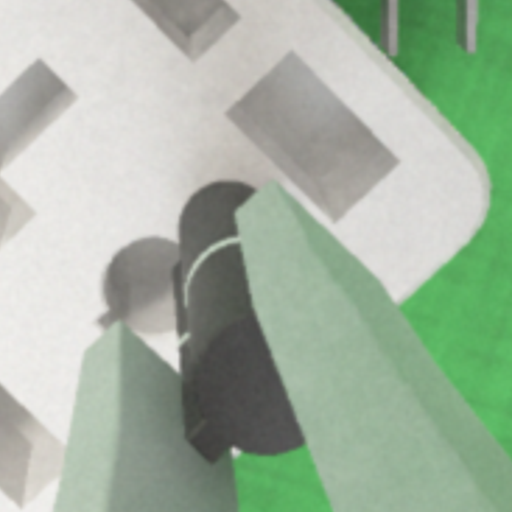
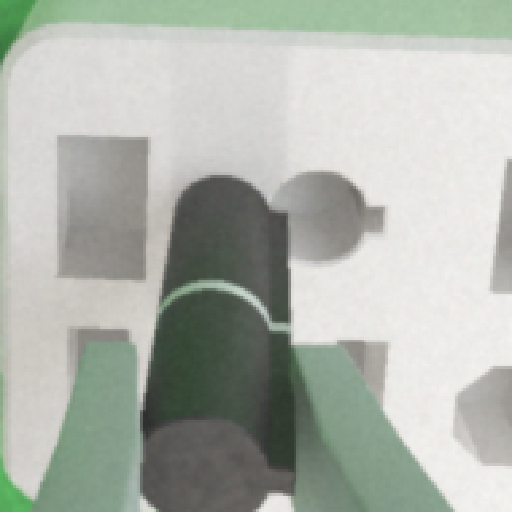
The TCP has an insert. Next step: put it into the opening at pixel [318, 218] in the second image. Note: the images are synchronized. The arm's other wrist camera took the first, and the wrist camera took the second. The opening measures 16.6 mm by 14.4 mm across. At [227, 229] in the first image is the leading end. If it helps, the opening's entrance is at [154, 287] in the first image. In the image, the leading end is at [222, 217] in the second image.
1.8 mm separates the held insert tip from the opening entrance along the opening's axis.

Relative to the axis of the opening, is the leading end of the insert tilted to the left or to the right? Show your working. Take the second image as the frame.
Leading end at [222, 217]
30 mm back along its center line: [211, 352]
If it were straight, that would be at [230, 336]
The difference has a component of 21.4 px to the left
At about 8.74 px/mm, that's 21.4 / 8.74 = 2.4 mm
Its rear end leans asin(2.4 / 30) = 5° that way, so its leading end points to the right
=> Right
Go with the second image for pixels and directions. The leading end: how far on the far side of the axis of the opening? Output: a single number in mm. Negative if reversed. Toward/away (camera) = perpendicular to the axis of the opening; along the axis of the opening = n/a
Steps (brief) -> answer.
The second image: leading end at [222, 217], opening at [318, 218]
The first image: leading end at [227, 229], opening at [154, 287]
Let g be the gap along the axis, d the offset away from the second image's camera, and s the offset to the right in the second image
s ≈ -13.3 mm
In the second image it looks -3.1 mm out along the axis: 0.46 g + 0.89 d + 0.08 s = -3.1
In the first image it looks -7.3 mm out along the axis: 0.43 g - 0.53 d + 0.73 s = -7.3
Solving: g = 1.7 mm, d = -3.2 mm
=> -3.2
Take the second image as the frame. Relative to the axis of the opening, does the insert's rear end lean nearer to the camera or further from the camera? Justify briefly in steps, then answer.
Leading end at [222, 217]
30 mm back along its center line: [211, 352]
If it were straight, that would be at [230, 336]
The difference has a component of 14.1 px further from the camera
At about 7.78 px/mm, that's 14.1 / 7.78 = 1.8 mm
Its rear end leans asin(1.8 / 30) = 3° that way, so its leading end points nearer to the camera
=> Further
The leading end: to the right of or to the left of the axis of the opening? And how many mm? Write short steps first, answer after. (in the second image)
Leading end at [222, 217], opening at [318, 218]
Gap along the axis ≈ 1.8 mm
Pushed straight in, it lands at [222, 211]
Its miss has a component of 93.7 px to the left
Scale that way ≈ 7.03 px/mm
Offset = 93.7 / 7.03 = 13.3 mm
=> Left, 13.3 mm
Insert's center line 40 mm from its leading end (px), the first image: [257, 346]
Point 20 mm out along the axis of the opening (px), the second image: [337, 291]
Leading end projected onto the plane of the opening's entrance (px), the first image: [226, 223]
